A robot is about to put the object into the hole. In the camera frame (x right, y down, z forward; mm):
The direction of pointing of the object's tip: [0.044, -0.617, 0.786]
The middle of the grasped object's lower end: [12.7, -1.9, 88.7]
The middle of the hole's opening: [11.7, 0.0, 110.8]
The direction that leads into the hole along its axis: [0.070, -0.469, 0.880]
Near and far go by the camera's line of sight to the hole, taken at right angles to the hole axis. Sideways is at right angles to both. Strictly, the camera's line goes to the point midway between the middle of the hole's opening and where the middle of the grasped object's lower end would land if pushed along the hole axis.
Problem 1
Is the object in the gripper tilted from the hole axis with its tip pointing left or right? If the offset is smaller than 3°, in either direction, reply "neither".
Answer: neither

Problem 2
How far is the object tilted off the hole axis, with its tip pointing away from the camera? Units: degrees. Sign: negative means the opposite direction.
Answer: -10

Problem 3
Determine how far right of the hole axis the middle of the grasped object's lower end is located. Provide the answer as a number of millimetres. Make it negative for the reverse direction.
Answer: 4

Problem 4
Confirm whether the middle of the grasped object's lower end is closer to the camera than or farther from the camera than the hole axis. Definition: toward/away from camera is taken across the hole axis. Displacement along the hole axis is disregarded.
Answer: Closer
